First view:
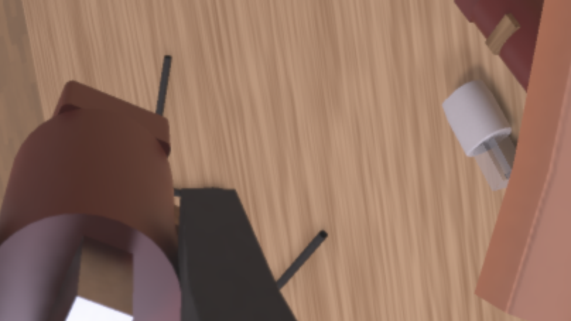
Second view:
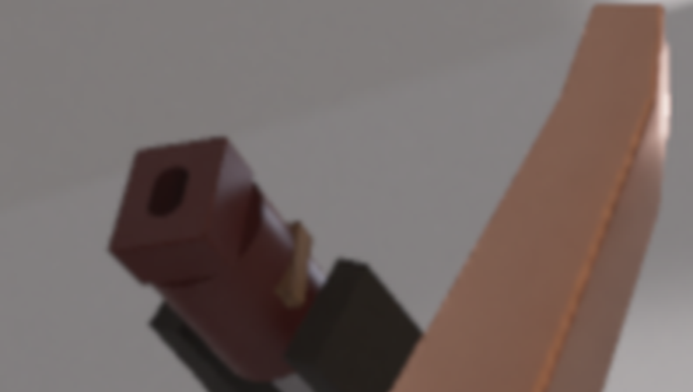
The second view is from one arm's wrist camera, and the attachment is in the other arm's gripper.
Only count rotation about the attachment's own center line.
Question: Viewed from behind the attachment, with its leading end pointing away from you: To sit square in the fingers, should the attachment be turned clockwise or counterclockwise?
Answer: Counterclockwise

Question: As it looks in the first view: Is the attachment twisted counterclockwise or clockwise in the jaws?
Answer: Clockwise
